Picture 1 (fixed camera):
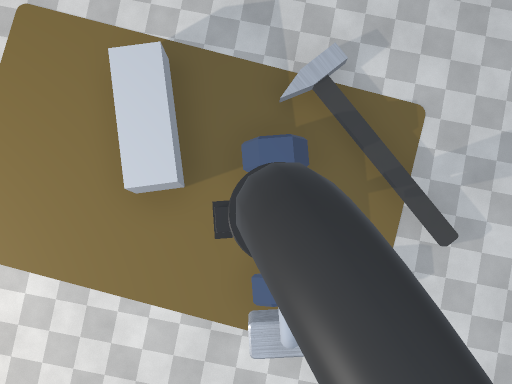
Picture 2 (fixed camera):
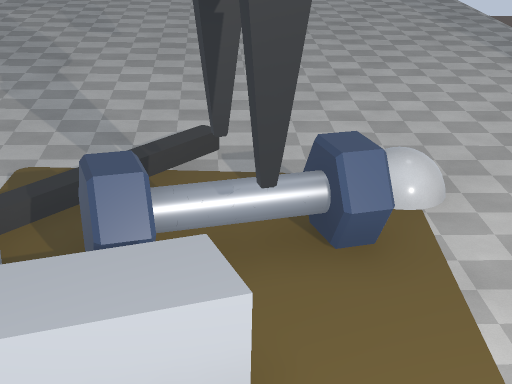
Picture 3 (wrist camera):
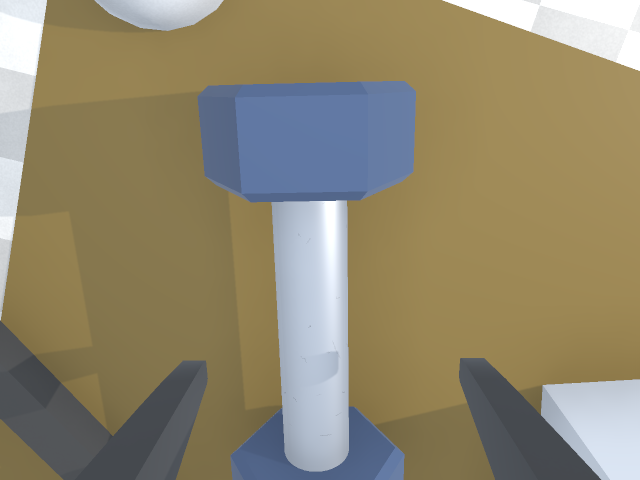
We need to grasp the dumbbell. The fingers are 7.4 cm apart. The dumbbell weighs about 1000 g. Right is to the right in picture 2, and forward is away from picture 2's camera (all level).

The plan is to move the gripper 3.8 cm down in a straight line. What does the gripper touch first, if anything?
Nothing
